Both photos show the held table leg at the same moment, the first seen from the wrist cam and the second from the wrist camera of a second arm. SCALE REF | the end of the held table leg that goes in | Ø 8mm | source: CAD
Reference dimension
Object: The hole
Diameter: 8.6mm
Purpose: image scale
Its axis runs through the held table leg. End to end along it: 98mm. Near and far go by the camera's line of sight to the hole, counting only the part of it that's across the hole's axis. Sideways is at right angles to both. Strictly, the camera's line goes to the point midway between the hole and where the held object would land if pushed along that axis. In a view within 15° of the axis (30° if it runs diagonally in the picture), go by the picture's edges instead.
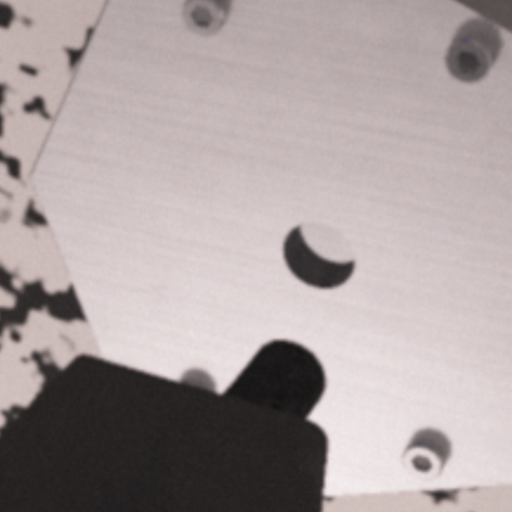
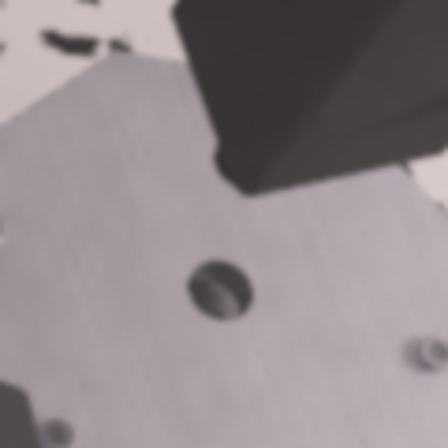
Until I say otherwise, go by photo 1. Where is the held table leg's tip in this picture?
x=290, y=373

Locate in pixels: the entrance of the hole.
x=318, y=256

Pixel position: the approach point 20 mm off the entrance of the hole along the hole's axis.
x=259, y=347

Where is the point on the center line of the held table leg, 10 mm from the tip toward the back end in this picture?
x=251, y=424

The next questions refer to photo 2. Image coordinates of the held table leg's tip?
x=245, y=160

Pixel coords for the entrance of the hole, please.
x=220, y=290

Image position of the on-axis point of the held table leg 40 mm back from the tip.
x=357, y=8

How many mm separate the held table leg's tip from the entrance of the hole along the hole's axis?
28.2 mm

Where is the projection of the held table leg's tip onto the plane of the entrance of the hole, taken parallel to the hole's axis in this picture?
x=178, y=255

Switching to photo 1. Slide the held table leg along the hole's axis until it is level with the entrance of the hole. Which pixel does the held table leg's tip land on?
x=371, y=238

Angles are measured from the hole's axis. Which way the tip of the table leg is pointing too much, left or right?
It points too much to the right.

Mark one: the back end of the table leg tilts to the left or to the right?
left

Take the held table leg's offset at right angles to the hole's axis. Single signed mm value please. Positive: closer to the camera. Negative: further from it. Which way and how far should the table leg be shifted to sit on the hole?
-5.7

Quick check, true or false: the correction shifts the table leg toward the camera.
False

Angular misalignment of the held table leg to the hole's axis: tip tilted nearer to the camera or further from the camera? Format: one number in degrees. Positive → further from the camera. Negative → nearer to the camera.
2

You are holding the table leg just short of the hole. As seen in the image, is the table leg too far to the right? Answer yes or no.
Yes

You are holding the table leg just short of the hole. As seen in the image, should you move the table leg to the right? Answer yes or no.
No

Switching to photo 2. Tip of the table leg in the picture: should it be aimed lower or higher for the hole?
lower
